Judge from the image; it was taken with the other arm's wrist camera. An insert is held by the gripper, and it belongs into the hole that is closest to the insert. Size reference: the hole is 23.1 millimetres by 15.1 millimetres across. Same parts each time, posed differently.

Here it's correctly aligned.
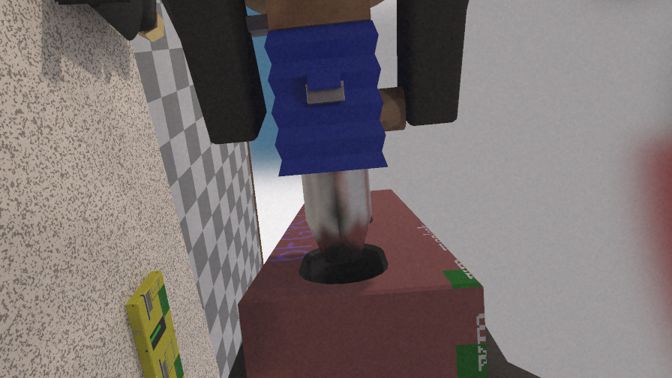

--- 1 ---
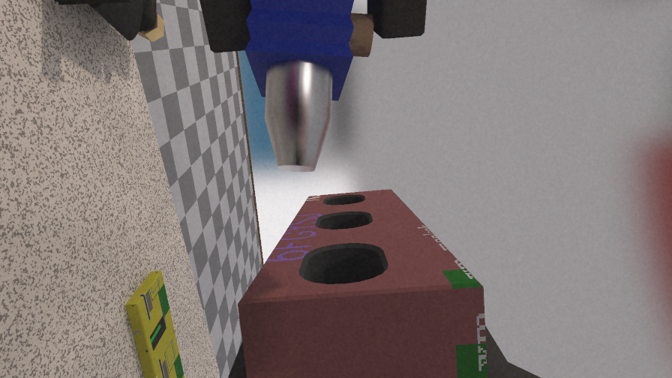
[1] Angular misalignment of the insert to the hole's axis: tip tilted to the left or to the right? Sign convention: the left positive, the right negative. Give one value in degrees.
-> 7
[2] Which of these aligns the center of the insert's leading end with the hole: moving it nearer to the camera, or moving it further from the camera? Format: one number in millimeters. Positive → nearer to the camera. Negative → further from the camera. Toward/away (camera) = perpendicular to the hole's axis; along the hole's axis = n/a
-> 0.6
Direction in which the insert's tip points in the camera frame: [-0.03, 1.00, -0.06]

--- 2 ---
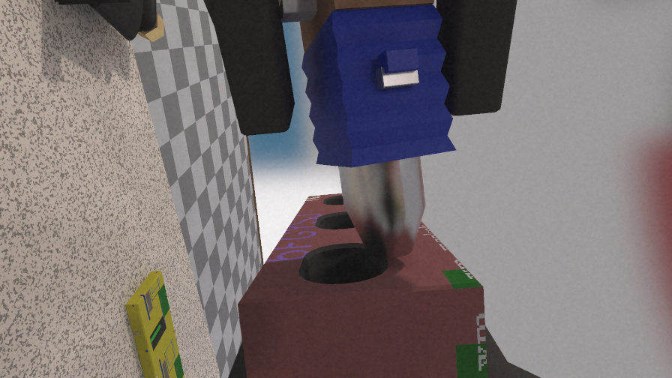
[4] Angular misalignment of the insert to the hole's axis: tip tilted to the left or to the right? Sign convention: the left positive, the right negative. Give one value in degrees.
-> -3
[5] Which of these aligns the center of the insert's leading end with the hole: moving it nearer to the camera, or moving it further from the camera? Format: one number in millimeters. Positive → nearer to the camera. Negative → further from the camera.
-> -1.7
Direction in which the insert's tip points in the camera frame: [0.14, 0.98, 0.12]

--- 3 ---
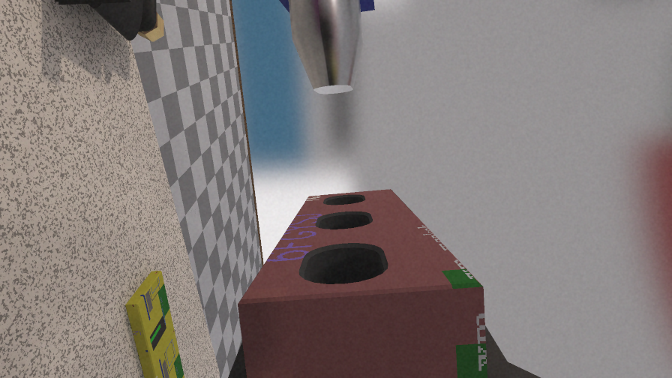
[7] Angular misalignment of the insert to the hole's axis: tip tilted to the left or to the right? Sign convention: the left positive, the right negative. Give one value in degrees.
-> 0
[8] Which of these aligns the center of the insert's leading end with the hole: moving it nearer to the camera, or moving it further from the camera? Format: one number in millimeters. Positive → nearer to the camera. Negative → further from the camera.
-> 2.1
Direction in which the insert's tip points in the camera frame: [0.09, 0.99, 0.12]

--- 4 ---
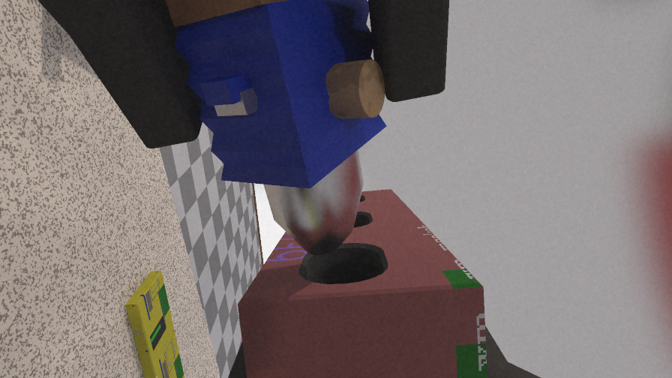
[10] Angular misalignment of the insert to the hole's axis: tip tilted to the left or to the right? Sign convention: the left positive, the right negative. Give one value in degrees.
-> -6
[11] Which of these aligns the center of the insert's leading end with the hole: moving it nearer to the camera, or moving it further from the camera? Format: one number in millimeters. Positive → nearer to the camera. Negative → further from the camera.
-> -2.5
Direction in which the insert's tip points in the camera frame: [0.19, 0.89, 0.41]

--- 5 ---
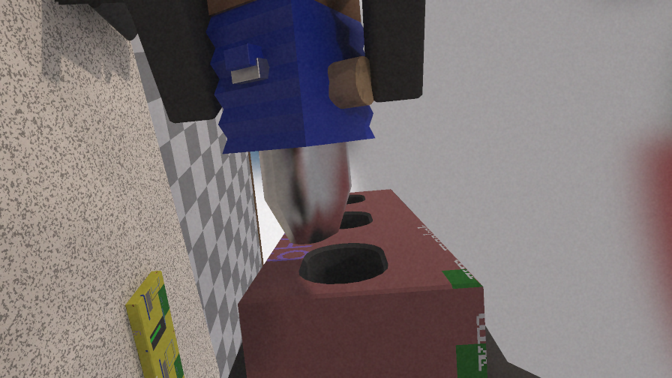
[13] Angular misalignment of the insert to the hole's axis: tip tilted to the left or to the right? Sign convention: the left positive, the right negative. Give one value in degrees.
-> 0
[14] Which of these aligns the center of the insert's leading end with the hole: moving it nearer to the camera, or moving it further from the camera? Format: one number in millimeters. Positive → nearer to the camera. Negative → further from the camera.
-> -0.7
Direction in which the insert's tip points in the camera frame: [0.10, 0.99, 0.13]

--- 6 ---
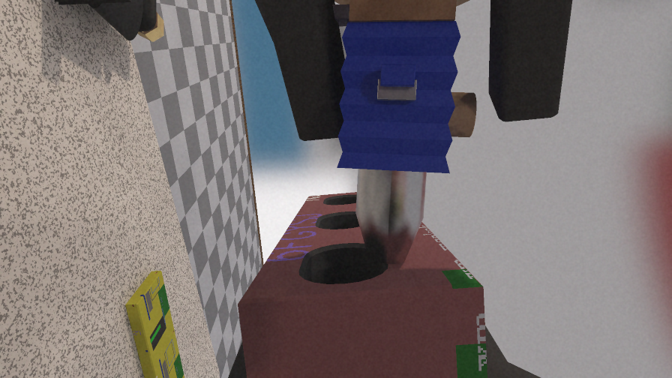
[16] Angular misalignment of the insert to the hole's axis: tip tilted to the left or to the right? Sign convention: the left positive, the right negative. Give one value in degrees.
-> 7
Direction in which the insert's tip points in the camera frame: [-0.04, 0.99, 0.13]

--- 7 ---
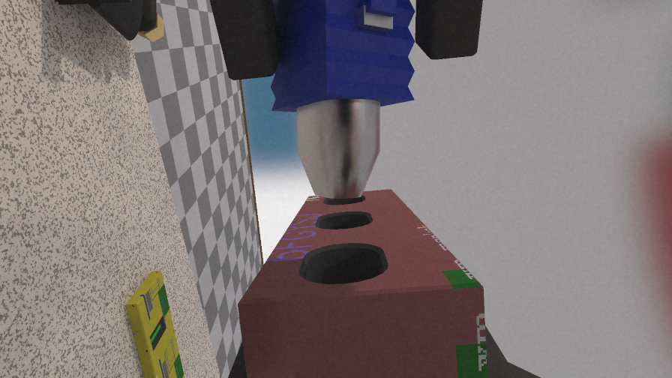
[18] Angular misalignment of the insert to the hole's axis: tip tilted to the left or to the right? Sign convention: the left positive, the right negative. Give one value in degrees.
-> 4
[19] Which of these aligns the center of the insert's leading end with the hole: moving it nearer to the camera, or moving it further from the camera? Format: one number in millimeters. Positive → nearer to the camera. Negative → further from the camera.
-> 1.9
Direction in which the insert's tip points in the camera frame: [0.01, 1.00, 0.09]
